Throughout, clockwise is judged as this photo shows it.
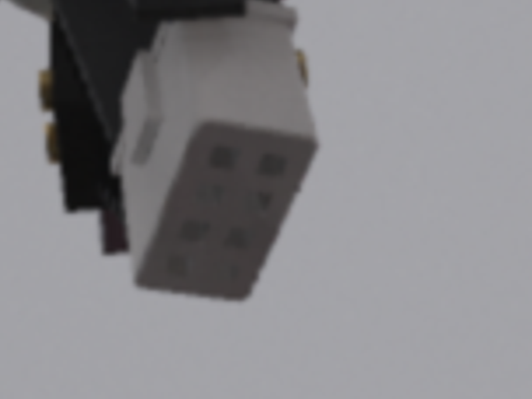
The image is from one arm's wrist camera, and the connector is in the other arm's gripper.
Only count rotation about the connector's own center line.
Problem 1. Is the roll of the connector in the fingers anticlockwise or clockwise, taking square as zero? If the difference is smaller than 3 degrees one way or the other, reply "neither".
clockwise
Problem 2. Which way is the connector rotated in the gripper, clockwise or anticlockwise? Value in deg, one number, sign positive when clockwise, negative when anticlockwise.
+19.5
